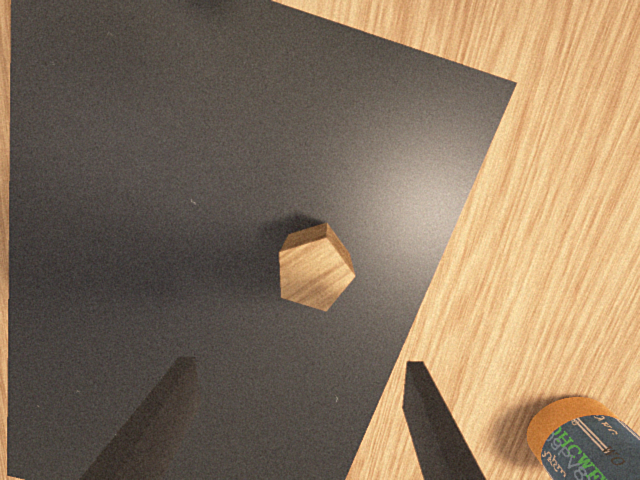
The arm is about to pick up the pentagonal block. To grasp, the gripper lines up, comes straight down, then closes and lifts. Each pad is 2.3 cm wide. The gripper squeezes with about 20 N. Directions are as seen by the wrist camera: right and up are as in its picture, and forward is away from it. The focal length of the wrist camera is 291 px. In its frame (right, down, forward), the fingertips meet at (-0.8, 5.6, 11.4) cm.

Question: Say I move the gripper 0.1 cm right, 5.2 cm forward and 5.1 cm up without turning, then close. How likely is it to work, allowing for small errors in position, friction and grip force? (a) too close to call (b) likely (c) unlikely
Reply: b
